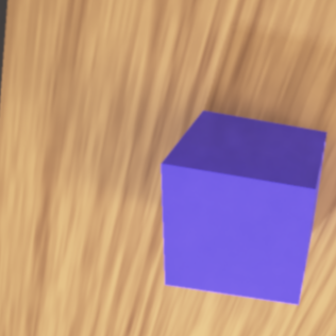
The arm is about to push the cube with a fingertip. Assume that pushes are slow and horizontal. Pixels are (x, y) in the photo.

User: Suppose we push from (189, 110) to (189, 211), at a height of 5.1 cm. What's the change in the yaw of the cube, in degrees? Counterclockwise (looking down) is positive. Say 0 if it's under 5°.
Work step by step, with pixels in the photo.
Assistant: In the photo, it goes mostly down.
The center of mass is at (249, 205). Projected to the push's height, it's at (240, 229).
The push's line passes left of the center of mass.
Pushing down, left of the center of mass, turns it counterclockwise.
Answer: 29
